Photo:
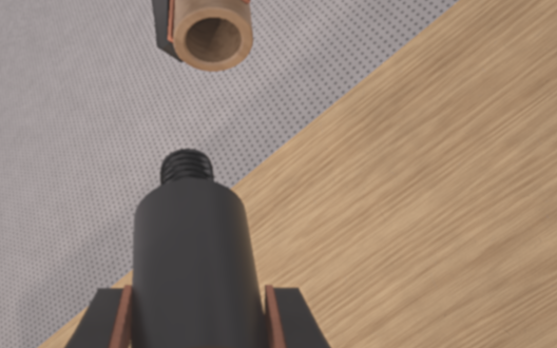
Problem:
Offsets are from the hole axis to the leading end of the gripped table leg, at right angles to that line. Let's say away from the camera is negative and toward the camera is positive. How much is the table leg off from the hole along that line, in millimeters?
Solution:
-25 mm
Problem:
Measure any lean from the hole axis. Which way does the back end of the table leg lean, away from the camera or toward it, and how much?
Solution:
Toward the camera, 10 degrees.
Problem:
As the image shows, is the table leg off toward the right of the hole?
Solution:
No
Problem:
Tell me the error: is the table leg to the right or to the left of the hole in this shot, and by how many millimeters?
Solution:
To the left, 8 millimeters
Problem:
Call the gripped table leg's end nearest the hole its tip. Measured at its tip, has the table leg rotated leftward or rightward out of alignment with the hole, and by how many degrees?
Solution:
Leftward, 4°
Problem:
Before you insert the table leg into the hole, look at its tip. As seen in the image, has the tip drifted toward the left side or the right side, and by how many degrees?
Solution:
The left side, 4 degrees
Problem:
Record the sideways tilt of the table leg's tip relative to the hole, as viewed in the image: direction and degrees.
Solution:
Left, 4°
